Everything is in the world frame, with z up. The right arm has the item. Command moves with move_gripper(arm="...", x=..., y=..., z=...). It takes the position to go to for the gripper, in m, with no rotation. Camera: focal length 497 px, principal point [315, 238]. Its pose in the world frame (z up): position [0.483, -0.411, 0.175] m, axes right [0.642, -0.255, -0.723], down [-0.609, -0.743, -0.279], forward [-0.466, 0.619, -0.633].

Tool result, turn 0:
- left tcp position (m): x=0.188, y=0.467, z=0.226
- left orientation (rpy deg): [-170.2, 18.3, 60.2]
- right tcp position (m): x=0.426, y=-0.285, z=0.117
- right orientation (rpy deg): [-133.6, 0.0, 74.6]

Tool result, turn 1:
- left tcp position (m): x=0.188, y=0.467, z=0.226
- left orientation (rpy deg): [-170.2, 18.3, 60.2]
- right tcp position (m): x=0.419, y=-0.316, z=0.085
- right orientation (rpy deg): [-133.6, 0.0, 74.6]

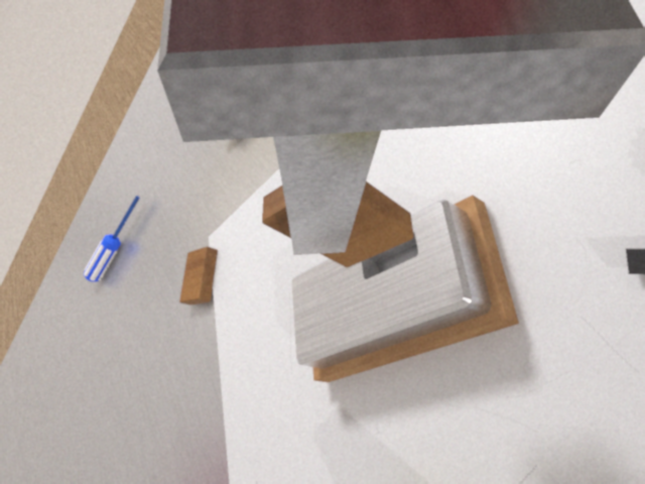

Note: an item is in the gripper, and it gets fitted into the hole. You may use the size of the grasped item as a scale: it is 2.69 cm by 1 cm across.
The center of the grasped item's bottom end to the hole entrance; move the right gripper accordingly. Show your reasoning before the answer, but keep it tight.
Now at x=0.419, y=-0.316, z=0.085
Move by x=-0.017, y=0.019, z=-0.035
x: 0.419 - 0.017 = 0.402
y: -0.316 + 0.019 = -0.297
z: 0.085 - 0.035 = 0.050
Final answer: move_gripper(arm="right", x=0.402, y=-0.297, z=0.050)
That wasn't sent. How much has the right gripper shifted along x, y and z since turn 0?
x=-0.007, y=-0.031, z=-0.032
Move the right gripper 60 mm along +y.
move_gripper(arm="right", x=0.419, y=-0.256, z=0.085)
